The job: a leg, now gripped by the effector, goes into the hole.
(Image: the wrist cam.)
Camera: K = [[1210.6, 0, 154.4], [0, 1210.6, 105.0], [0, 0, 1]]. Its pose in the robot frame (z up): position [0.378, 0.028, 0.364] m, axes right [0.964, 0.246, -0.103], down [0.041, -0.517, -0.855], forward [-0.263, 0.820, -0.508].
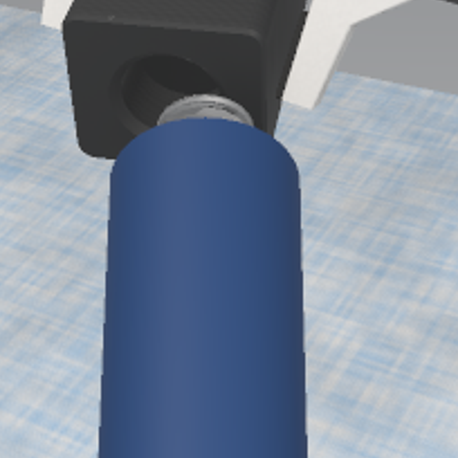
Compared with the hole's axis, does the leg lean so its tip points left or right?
left

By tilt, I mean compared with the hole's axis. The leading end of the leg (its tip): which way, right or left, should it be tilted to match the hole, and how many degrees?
Right, 12°

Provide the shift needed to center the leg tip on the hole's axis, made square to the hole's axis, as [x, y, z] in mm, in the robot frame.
[-5.9, -0.5, 3.7]

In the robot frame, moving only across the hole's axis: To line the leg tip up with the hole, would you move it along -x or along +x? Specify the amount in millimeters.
-x, 5.9 mm

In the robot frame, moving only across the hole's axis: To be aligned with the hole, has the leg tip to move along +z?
yes

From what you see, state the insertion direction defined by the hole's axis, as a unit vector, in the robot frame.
[0.00, 0.99, 0.13]

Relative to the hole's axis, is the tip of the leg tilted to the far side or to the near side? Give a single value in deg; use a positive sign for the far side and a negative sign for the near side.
-1

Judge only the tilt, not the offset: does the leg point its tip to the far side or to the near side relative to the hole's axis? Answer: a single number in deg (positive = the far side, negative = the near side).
-1

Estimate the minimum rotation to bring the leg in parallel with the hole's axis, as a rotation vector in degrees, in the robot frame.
[-5, 1, -11]

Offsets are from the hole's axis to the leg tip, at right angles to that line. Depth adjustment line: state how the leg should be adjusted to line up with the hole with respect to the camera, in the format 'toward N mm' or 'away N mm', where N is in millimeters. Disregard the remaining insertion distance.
toward 1.4 mm
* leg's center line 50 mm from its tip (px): (202, 401)
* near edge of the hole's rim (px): (180, 64)
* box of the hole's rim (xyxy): [118, 60, 219, 141]
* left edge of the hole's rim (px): (119, 85)
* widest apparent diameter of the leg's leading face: 91 px
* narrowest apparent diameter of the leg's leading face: 65 px
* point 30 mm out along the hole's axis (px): (121, 236)
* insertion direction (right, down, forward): [0.23, -0.63, 0.74]
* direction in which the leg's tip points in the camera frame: [0.04, -0.69, 0.73]
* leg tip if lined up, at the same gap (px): (166, 108)
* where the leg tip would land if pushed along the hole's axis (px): (207, 122)
